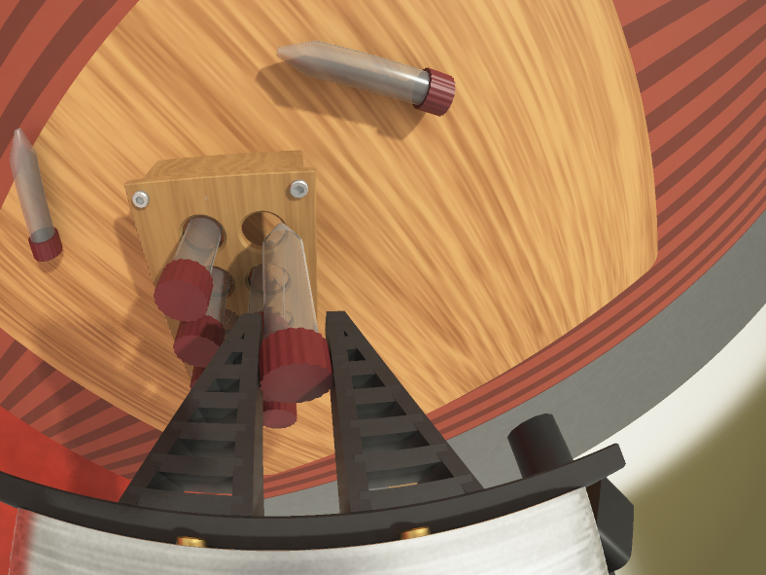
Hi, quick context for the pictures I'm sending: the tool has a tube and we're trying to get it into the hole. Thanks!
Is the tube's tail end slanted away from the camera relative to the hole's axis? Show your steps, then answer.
If it were straight, the tube would be seen about 31° from end-on
It's seen about 33° from end-on
Its tail end leans 33 - 31 = 2° away from the camera, so its tip points towards the camera
So: yes
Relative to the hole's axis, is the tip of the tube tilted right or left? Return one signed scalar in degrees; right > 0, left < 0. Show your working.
Tip at (280, 226)
50 mm back along its center line: (293, 348)
If it were straight, that would be at (278, 343)
The difference has a component of 15.4 px right
At about 4.48 px/mm, that's 15.4 / 4.48 = 3.4 mm
Its tail end leans asin(3.4 / 50) = 4° that way, so its tip points left
So: -4
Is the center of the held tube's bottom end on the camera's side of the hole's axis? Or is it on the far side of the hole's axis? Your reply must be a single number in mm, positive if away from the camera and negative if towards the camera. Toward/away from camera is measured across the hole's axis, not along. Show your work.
Tip at (280, 226), hole at (262, 233)
Gap along the axis ≈ 2.1 mm
Pushed straight in, it lands at (281, 223)
Its miss has a component of 10.9 px towards the camera
Scale that way ≈ 2.56 px/mm
Offset = 10.9 / 2.56 = 4.3 mm
So: -4.3
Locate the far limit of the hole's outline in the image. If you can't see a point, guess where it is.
(261, 251)
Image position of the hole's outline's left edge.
(240, 231)
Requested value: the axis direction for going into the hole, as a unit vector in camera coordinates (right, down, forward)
[-0.07, -0.56, 0.82]
